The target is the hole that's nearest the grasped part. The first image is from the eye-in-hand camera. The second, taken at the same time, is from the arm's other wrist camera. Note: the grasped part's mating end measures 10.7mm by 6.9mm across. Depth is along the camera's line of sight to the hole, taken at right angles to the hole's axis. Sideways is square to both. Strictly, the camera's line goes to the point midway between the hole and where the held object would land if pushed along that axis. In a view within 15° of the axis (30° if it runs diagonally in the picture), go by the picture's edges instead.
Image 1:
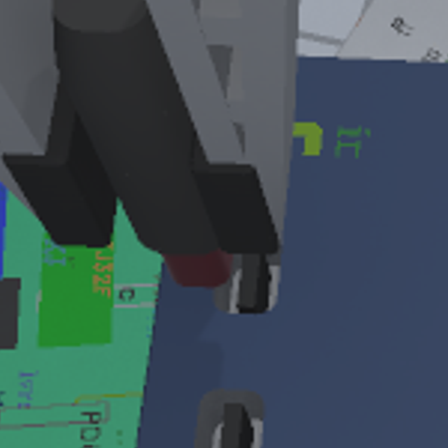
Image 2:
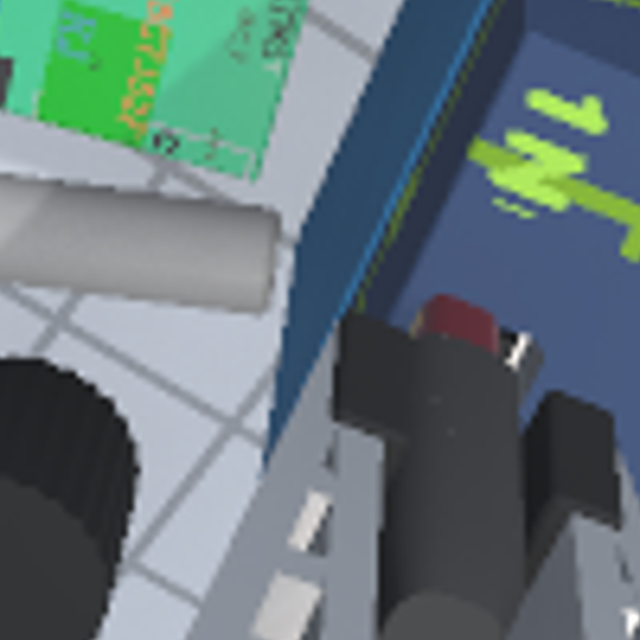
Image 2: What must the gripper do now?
Move the grasped part 4 mm right and 4 mm away from the camera. Then slide it straight in.
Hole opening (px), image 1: (248, 270)
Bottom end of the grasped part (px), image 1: (204, 246)
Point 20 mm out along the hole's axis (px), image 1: (216, 176)
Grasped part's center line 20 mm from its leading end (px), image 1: (166, 148)
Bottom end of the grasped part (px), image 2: (442, 353)
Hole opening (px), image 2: (486, 384)
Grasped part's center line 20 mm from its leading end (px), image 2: (439, 472)
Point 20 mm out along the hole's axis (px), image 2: (487, 505)
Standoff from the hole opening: 2 mm
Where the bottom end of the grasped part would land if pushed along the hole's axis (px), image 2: (442, 344)
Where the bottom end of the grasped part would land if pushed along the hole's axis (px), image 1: (207, 253)

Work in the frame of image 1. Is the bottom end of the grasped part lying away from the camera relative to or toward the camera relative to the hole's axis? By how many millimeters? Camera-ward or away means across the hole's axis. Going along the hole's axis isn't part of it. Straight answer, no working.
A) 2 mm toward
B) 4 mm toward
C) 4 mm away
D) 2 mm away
C

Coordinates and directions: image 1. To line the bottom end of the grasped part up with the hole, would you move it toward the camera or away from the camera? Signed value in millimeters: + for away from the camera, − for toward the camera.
-4
